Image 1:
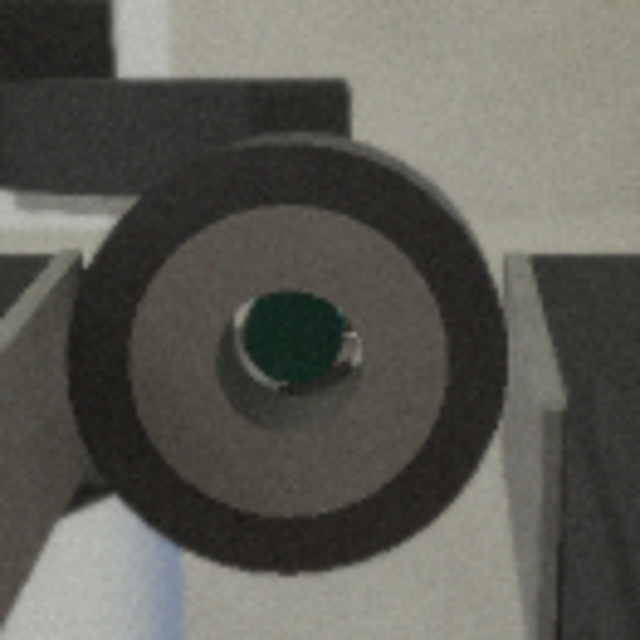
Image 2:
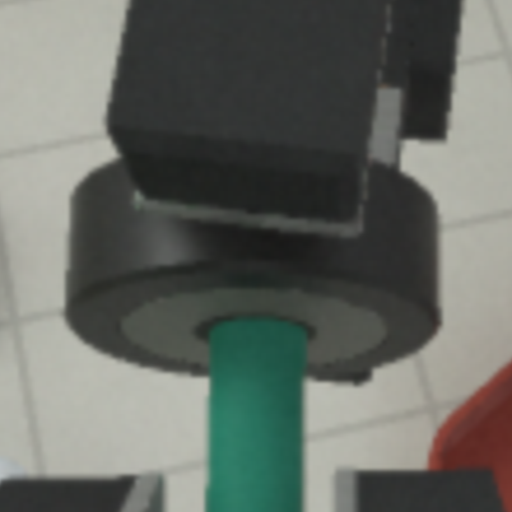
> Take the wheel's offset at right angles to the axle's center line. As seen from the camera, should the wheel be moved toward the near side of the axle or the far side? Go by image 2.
near

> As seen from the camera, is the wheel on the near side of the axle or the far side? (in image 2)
far

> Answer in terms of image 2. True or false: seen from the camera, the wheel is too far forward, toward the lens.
False
